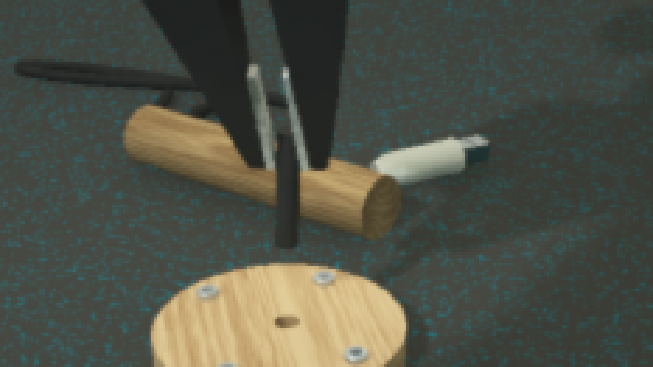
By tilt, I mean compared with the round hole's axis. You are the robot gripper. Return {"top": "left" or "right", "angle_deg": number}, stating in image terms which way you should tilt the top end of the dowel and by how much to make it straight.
{"top": "left", "angle_deg": 4}

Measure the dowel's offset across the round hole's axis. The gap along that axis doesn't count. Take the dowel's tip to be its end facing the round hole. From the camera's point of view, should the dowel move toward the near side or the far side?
Toward the near side.
